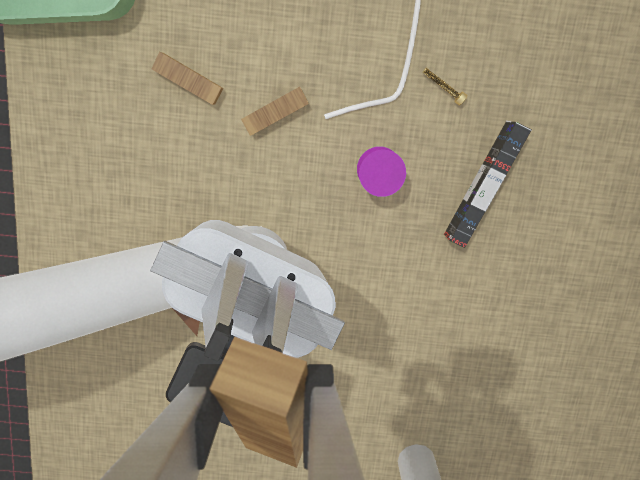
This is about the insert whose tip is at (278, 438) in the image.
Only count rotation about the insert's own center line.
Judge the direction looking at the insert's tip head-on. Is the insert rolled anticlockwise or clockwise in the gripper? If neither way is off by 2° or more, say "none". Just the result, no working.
anticlockwise
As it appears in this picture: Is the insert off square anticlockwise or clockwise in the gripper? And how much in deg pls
clockwise, 20°
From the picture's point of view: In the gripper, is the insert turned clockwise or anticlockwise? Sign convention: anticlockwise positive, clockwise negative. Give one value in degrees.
-20
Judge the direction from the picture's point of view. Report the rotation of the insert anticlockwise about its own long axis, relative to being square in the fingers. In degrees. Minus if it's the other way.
-20
